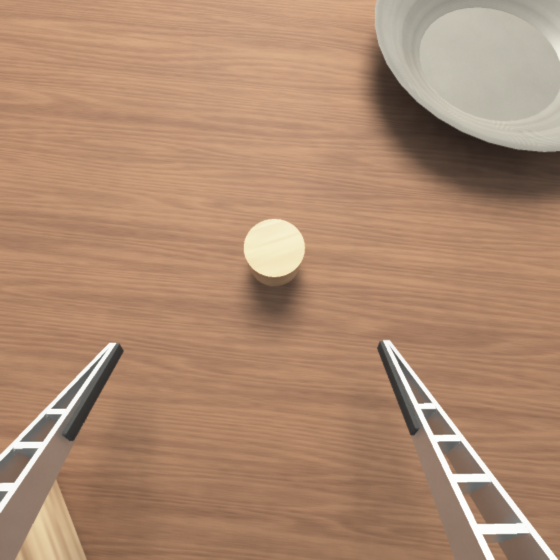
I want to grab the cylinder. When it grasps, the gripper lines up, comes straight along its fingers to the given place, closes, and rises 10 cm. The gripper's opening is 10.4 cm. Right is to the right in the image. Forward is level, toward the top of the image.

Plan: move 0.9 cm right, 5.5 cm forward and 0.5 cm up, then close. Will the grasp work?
No

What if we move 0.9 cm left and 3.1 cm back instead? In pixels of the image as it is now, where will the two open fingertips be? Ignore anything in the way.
(87, 431) and (361, 427)

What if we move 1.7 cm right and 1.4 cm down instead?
(177, 345) and (403, 343)
